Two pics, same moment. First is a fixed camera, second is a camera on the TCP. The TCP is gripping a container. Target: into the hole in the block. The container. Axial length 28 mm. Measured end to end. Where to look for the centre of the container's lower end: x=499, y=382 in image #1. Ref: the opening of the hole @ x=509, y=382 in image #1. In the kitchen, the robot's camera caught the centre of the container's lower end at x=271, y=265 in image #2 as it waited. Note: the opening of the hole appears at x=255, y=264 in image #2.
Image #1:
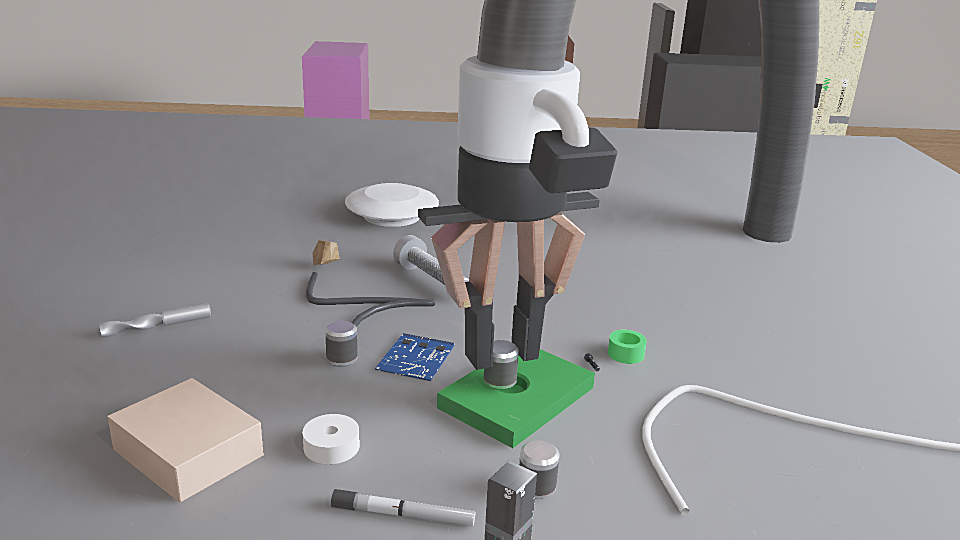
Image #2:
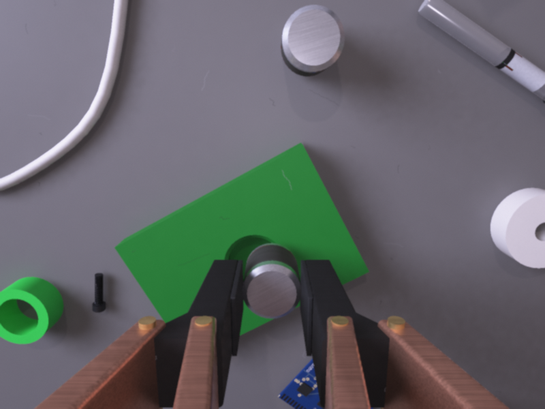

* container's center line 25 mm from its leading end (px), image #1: x=501, y=351
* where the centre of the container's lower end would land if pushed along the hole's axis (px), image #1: x=499, y=384
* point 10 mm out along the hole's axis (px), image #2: x=254, y=273

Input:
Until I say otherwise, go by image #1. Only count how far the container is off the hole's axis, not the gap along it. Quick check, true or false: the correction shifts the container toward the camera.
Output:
False

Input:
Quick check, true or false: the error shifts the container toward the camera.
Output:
True
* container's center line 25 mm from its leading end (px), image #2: x=271, y=290

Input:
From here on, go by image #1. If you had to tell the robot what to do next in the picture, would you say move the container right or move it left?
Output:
I'd say move it right.

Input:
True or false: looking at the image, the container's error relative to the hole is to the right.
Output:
False
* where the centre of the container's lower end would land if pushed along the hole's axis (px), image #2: x=271, y=264
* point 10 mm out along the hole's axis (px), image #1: x=510, y=370
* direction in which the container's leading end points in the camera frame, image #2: [0.00, -0.23, 0.97]
